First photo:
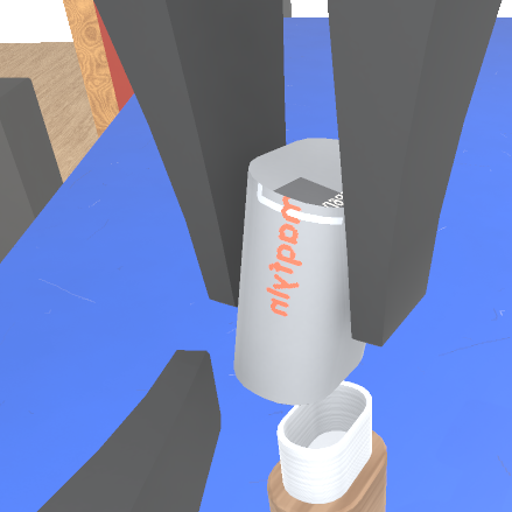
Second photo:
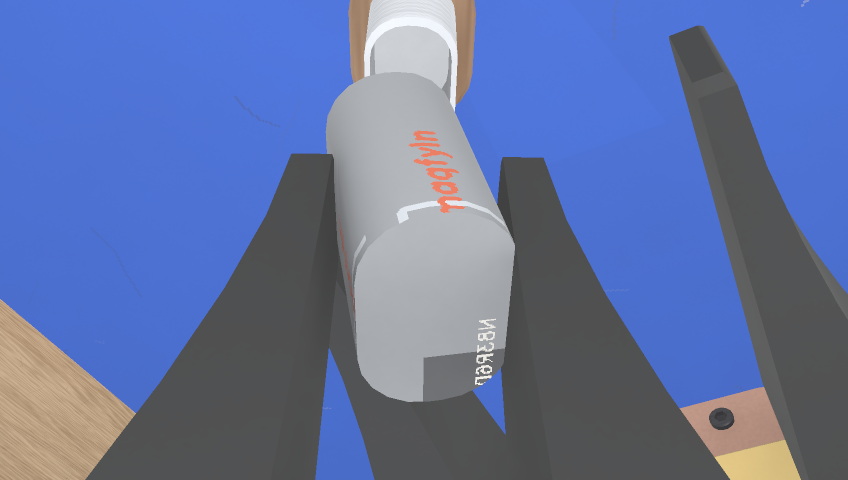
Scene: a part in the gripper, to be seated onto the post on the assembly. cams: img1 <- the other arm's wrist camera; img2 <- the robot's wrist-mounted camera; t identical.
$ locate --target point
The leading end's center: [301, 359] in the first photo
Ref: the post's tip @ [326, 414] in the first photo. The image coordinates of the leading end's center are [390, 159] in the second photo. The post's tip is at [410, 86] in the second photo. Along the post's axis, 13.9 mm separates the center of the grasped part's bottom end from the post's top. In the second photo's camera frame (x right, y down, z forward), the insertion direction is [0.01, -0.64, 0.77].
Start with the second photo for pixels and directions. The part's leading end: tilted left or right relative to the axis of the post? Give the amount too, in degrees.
left, 10°
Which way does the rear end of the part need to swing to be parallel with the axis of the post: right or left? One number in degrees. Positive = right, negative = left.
-10
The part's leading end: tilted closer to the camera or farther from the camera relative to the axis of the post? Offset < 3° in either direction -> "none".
farther
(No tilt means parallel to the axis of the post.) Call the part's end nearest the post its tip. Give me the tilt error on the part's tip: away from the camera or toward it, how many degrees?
Away from the camera, 4°
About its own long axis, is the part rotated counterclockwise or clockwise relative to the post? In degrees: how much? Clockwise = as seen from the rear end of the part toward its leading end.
0°
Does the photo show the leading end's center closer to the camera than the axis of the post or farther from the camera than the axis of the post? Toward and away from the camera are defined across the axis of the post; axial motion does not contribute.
farther
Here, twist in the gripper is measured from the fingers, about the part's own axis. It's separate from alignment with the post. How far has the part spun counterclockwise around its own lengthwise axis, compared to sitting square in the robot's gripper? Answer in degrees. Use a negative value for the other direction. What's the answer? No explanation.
0
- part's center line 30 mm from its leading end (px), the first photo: [328, 189]
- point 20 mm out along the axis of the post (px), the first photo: [321, 323]
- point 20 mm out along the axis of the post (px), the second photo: [408, 165]
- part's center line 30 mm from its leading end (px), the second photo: [432, 297]
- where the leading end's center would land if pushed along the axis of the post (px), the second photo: [394, 105]
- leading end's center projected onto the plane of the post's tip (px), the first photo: [306, 421]
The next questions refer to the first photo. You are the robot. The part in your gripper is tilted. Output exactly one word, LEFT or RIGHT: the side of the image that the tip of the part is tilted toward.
LEFT
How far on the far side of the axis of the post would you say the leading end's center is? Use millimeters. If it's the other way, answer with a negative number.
-1
